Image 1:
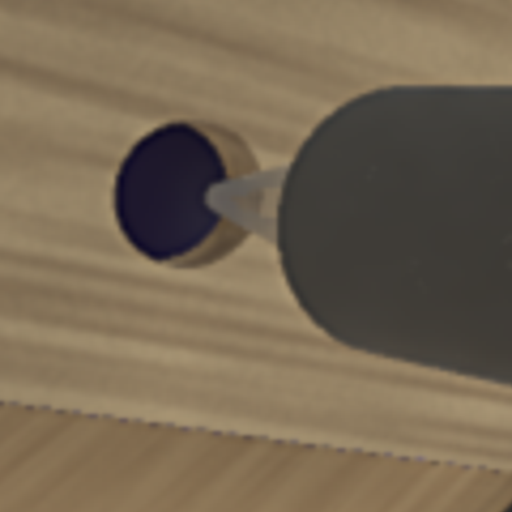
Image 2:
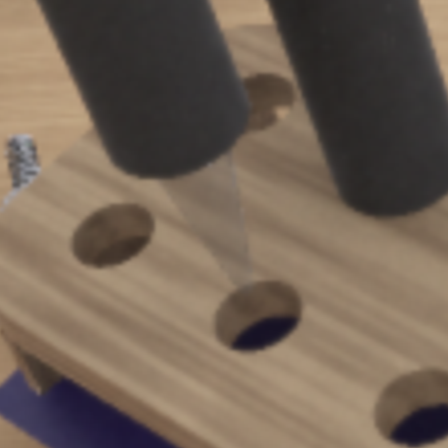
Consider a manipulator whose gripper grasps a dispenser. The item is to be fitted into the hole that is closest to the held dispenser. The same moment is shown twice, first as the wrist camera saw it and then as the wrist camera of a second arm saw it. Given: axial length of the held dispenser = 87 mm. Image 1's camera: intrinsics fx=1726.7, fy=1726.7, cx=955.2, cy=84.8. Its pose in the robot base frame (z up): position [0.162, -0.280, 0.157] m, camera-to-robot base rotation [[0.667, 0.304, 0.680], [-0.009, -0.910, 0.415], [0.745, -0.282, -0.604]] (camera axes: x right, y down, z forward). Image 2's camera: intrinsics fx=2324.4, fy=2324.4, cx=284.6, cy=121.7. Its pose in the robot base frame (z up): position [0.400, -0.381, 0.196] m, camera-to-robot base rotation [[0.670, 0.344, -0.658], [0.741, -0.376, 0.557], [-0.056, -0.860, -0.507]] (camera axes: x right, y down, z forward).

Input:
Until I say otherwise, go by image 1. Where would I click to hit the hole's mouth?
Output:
[190, 193]

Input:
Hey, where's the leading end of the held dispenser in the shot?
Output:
[221, 197]

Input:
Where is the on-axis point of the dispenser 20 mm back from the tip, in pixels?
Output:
[346, 212]

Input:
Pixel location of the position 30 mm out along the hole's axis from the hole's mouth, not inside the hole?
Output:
[379, 216]

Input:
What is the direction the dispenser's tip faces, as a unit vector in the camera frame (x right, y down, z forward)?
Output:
[-0.72, -0.01, 0.69]

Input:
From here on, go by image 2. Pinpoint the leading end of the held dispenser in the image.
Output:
[246, 287]

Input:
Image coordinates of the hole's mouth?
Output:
[257, 315]

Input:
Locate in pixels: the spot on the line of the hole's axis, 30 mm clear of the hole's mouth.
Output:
[186, 147]

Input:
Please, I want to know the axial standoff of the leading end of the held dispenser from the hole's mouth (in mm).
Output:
5

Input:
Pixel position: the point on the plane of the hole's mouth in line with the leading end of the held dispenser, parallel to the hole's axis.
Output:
[258, 315]

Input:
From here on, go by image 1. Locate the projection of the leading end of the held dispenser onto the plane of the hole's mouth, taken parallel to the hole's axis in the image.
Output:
[191, 193]

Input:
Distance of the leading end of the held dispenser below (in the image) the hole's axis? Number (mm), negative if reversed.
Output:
0

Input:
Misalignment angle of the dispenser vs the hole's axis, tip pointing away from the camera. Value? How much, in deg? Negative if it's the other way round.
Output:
0

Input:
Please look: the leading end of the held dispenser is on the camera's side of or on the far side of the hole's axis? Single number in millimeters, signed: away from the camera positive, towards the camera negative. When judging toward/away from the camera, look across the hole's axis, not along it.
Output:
0
